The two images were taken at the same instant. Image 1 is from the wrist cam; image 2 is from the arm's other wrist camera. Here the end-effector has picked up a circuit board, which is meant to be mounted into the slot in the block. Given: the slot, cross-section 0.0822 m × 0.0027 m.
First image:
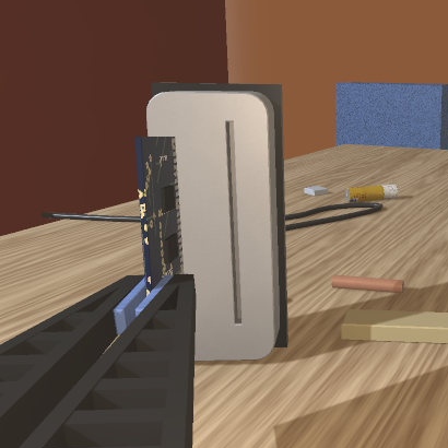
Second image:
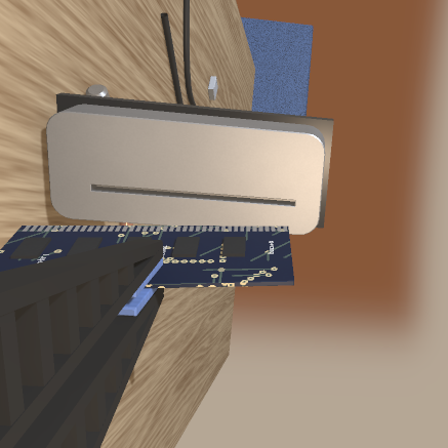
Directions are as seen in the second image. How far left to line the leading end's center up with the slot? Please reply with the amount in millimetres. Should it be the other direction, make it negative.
+0.6
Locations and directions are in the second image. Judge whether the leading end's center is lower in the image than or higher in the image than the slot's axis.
Higher
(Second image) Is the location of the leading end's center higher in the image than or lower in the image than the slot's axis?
Higher
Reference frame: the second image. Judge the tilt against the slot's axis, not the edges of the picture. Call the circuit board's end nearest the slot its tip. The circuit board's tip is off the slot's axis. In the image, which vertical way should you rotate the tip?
Down
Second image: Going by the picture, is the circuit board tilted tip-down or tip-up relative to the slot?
tip-up
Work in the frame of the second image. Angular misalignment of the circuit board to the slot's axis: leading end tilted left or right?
Left
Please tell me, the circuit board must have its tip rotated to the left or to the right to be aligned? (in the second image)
To the right.
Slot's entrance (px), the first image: [234, 226]
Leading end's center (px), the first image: [181, 269]
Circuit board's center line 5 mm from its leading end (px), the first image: [177, 272]
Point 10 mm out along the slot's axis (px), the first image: [228, 233]
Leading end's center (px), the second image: [161, 227]
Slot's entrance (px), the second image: [195, 195]
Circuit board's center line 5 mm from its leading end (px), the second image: [159, 234]
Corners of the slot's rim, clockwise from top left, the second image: [93, 184], [293, 200], [292, 206], [93, 191]
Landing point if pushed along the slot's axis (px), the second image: [195, 181]
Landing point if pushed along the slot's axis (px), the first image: [217, 227]
